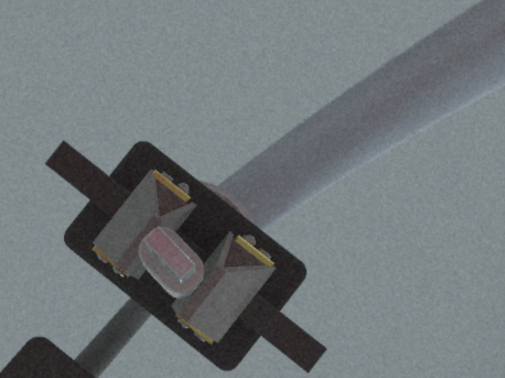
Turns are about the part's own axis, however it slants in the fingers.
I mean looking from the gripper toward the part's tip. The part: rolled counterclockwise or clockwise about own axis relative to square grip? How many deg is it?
8° counterclockwise
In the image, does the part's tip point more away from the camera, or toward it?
Toward
